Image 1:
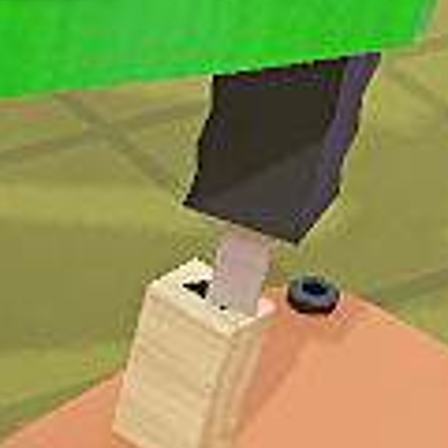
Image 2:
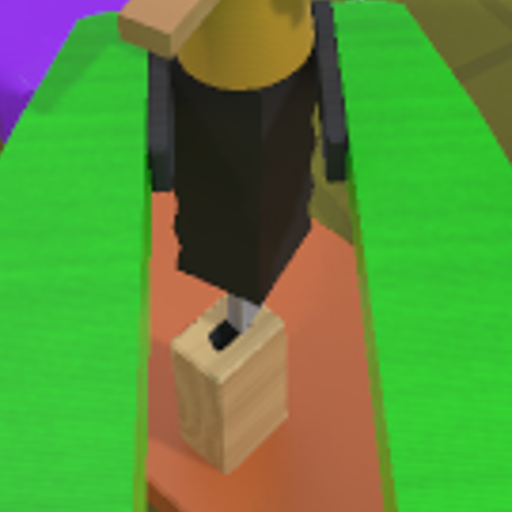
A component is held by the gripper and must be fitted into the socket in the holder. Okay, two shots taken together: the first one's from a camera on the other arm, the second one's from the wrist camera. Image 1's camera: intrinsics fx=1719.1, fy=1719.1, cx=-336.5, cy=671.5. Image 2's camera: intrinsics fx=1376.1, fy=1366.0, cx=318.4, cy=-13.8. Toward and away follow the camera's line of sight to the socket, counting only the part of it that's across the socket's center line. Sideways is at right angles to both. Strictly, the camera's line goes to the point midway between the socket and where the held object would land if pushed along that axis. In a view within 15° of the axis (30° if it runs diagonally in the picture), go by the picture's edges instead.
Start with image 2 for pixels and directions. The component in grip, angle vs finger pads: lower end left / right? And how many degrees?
left, 2 deg
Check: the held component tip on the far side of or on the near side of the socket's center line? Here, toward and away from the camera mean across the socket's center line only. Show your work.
Image 2: lower end at (244, 314), socket at (227, 331)
Image 1: lower end at (233, 303), socket at (211, 293)
Let g be the gap along the axis, d the offset away from image 2's camera, and s the offset to the right in image 2
s ≈ 1.9 mm
In image 2 it looks 1.6 mm out along the axis: 0.58 g + 0.82 d - 0.01 s = 1.6
In image 1 it looks -0.5 mm out along the axis: 0.83 g + 0.16 d - 0.53 s = -0.5
Solving: g = 0.3 mm, d = 1.8 mm
Answer: far side
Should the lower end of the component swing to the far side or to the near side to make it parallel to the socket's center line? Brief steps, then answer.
If it were straight, the component would be seen about 36° from end-on
It's seen about 34° from end-on
Its top leans 36 - 34 = 2° to the near side, so its lower end points to the far side
Answer: near side
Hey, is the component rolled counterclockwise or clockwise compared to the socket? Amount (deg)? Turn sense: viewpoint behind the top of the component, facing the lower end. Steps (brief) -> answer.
Across its lower end, its midline runs from (235, 310) to (254, 318)
Matched to the socket, that would run from (237, 308) to (252, 320)
So it's rolled about 15° counterclockwise
Answer: counterclockwise, 15 deg
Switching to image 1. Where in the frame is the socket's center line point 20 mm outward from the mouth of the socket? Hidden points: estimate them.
(263, 107)
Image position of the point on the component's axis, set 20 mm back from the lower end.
(281, 120)
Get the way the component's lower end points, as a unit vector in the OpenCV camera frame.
[0.04, 0.65, 0.76]
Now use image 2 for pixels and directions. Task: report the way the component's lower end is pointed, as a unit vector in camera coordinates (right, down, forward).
[-0.04, 0.74, 0.68]
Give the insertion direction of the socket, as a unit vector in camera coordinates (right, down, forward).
[0.00, 0.76, 0.65]
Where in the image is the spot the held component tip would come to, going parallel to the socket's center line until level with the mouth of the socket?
(245, 315)
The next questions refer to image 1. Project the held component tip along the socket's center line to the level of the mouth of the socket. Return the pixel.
(232, 305)
